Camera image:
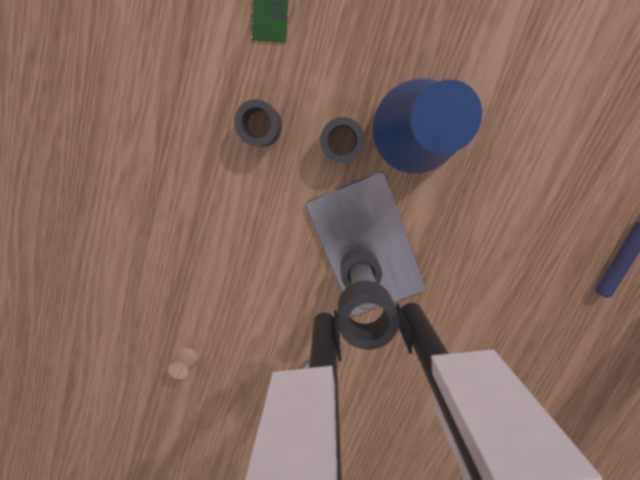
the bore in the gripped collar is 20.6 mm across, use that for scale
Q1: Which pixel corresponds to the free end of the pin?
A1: [367, 299]
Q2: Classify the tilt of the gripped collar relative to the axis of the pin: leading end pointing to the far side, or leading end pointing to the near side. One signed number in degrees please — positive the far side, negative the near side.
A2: 0
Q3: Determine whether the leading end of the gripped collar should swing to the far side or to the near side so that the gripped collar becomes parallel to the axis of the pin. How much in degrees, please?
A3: 0°
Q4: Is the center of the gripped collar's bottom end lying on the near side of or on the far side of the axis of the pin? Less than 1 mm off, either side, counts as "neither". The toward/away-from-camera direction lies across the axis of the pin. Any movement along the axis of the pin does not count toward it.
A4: near side
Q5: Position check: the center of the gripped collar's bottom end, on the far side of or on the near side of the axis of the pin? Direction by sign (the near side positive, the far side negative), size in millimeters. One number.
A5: 4.8
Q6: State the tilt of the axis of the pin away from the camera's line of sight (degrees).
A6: 24°
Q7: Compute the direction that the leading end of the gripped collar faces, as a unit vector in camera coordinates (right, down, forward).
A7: [0.03, -0.23, 0.97]
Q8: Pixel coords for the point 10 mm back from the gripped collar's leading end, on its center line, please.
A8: [366, 314]
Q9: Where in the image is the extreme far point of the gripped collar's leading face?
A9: [370, 331]
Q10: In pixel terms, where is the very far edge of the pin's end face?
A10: [369, 308]
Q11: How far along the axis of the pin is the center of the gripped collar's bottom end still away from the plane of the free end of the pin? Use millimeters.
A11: 18.7 mm
